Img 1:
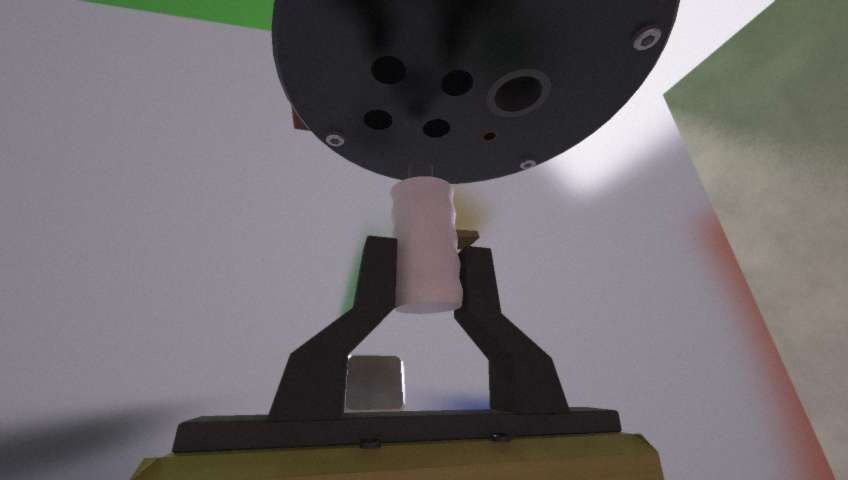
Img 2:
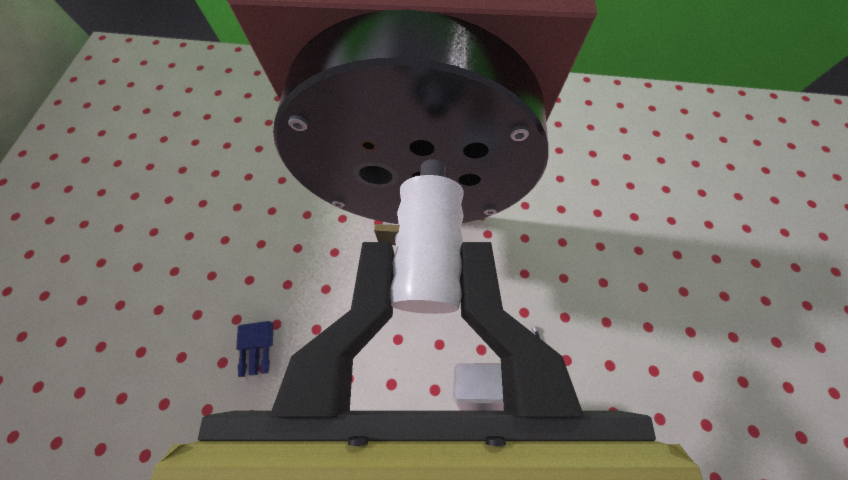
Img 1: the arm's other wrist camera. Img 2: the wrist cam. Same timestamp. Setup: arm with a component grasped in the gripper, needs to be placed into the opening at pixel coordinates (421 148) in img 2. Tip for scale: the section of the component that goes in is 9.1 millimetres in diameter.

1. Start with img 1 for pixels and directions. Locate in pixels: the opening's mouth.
[436, 128]

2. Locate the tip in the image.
[420, 166]

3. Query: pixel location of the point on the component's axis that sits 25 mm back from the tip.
[423, 227]

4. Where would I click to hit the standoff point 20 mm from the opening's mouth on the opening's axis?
[440, 174]

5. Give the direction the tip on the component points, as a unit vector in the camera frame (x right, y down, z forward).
[-0.05, -0.93, 0.37]

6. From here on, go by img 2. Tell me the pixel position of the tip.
[433, 166]

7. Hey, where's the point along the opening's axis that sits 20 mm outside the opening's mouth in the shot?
[418, 190]

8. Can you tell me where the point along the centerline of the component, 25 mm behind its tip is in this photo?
[429, 227]

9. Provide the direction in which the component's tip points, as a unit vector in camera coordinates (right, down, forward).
[0.06, -0.92, 0.38]

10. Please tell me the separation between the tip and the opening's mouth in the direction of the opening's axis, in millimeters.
13.1

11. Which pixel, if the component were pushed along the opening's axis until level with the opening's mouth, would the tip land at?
[434, 138]

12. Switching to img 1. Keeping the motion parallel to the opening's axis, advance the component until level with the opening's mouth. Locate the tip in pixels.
[418, 138]

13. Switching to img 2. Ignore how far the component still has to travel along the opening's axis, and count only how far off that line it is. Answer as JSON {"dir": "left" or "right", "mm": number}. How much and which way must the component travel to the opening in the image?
{"dir": "left", "mm": 4.9}

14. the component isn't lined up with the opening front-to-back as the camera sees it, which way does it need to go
back, away from the camera

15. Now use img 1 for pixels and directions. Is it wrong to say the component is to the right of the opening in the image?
Yes

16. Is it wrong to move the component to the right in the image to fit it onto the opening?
No
